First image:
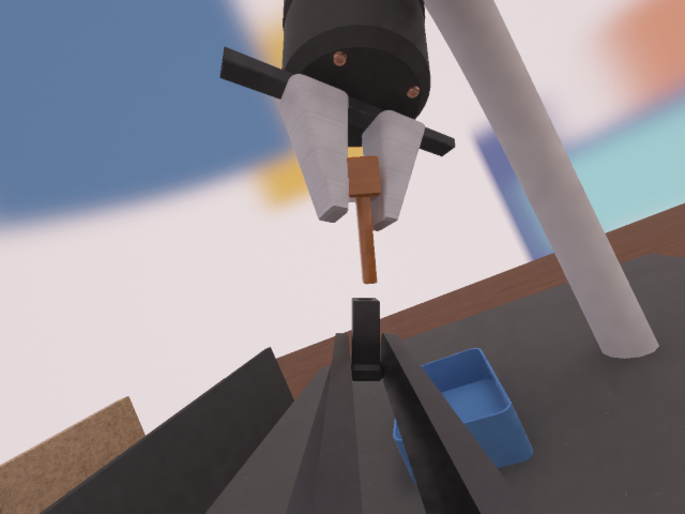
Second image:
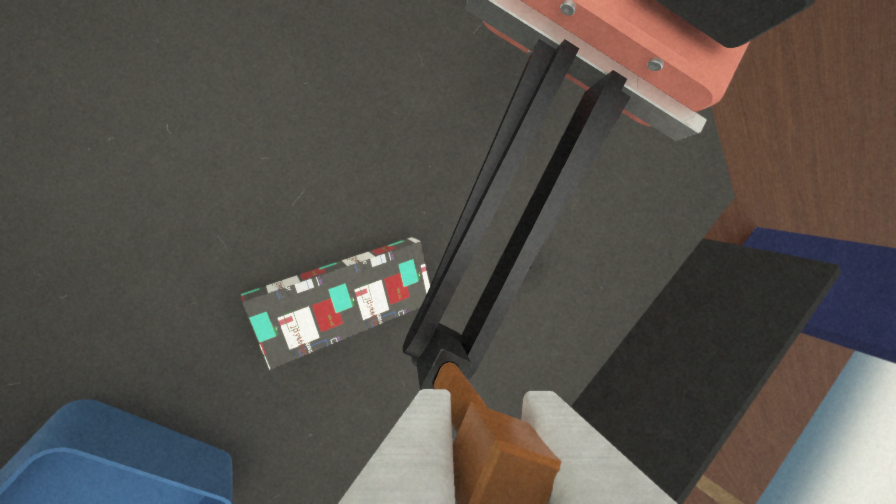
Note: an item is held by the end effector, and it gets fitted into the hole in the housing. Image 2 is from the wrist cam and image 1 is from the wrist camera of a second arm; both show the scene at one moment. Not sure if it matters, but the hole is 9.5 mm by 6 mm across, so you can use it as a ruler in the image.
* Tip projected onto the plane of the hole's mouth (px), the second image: [443, 369]
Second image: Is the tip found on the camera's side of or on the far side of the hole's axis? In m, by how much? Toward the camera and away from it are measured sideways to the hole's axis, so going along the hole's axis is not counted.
Camera's side, 0.003 m
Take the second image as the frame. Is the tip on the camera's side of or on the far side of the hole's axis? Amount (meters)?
Camera's side, 0.003 m
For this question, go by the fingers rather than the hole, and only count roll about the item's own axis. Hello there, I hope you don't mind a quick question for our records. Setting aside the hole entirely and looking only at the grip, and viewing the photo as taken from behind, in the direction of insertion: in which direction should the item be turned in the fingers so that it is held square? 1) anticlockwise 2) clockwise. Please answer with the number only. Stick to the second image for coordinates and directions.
1
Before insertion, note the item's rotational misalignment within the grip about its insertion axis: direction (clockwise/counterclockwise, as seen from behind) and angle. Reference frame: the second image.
Clockwise, 22.7°
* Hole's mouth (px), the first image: [364, 299]
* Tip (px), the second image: [446, 378]
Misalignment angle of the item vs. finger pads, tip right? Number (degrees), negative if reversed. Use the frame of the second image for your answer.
-11.6
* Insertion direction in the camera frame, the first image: [0.00, 1.00, -0.05]
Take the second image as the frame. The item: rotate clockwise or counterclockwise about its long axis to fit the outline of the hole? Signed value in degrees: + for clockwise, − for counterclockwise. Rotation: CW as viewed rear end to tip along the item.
3.6
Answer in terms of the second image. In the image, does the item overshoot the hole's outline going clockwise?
No.
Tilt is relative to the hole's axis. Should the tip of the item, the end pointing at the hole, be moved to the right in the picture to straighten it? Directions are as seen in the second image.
Yes
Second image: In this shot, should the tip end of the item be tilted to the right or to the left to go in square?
It should be tilted to the right.
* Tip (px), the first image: [369, 282]
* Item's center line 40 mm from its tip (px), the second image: [497, 461]
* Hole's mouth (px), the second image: [446, 377]
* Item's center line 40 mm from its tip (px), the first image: [361, 182]
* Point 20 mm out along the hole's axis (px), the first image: [364, 249]
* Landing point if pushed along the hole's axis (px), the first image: [369, 299]
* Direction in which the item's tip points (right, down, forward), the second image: [-0.22, -0.06, 0.97]
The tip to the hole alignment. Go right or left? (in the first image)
Left
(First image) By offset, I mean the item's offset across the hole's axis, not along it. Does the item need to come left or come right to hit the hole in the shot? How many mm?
Left, 2 mm
